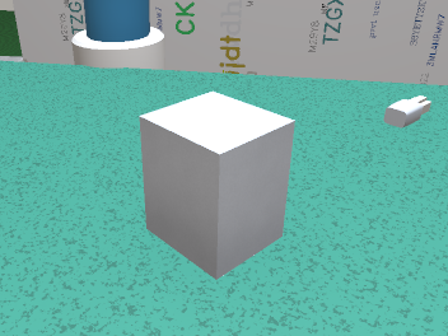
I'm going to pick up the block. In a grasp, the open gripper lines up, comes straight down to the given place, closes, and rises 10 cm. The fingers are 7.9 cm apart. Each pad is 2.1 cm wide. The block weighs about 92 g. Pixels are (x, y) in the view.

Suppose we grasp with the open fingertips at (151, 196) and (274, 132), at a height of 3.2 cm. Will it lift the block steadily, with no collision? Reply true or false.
true
